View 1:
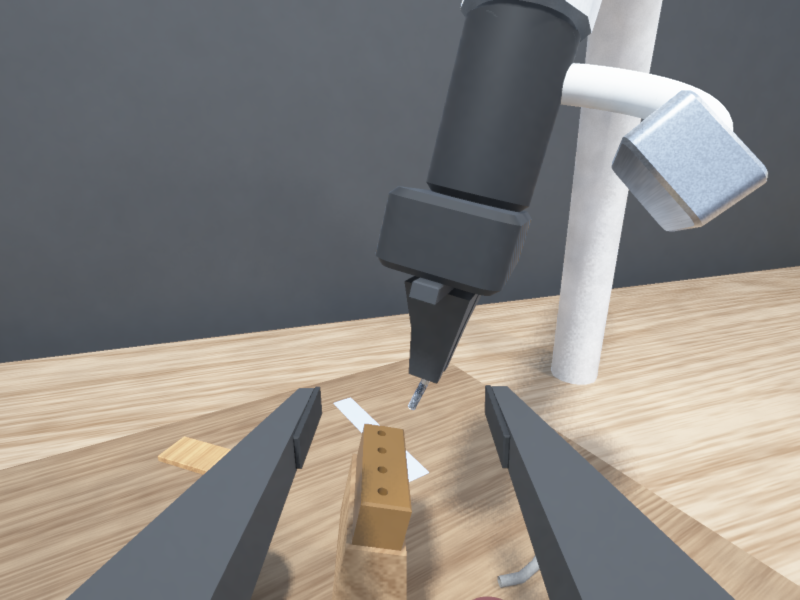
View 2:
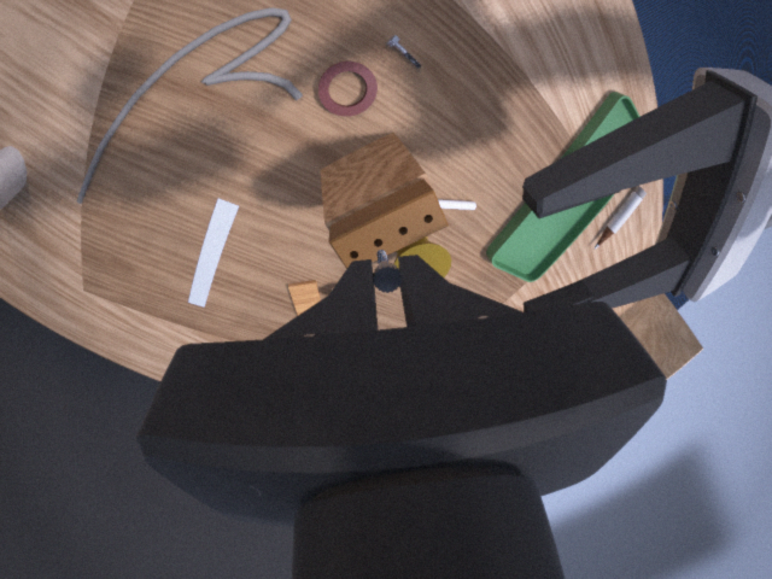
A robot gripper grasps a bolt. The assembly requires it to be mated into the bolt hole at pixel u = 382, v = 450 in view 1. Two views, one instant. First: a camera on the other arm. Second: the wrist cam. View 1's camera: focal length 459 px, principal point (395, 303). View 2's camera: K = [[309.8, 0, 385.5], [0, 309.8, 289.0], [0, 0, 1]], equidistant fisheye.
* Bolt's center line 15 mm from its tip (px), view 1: (424, 382)
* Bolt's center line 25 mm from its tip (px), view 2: (386, 275)

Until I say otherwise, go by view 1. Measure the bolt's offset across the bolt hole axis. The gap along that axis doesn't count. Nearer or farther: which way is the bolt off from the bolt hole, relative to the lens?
Nearer

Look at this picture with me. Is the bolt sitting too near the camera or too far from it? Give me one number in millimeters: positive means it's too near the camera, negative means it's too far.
+1.1 mm
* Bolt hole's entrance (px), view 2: (378, 242)
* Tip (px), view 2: (381, 253)
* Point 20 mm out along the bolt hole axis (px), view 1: (390, 416)
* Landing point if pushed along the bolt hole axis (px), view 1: (398, 456)
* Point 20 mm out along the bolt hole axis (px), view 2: (382, 262)
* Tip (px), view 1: (411, 407)

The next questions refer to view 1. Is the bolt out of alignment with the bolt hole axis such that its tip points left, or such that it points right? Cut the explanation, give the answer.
Left

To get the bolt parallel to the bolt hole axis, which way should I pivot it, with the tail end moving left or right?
Left
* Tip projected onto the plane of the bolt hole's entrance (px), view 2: (375, 227)
